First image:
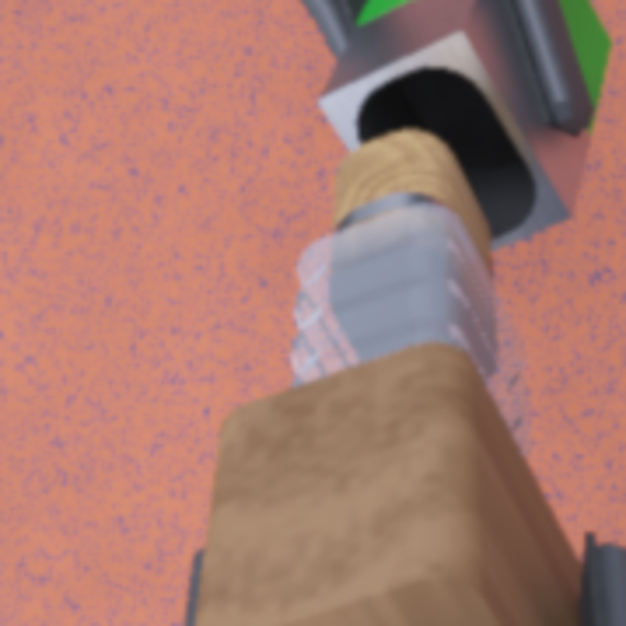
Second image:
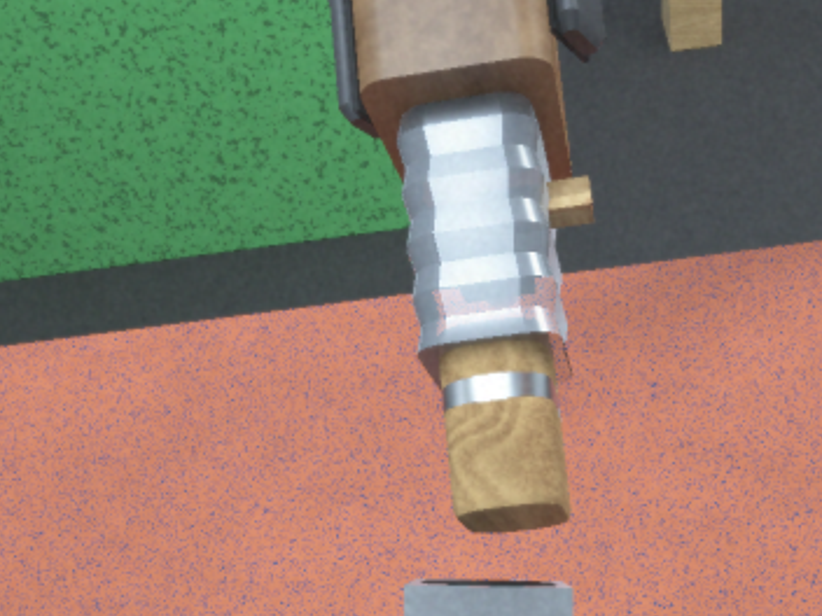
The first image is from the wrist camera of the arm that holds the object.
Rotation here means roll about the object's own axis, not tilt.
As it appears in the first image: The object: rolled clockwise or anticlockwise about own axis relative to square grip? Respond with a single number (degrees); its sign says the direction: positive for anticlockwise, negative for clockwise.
+24
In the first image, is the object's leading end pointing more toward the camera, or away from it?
away
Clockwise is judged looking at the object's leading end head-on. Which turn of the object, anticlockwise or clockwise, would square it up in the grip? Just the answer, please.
anticlockwise
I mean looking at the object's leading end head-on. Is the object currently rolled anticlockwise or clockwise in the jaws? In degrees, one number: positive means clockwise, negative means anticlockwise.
+24
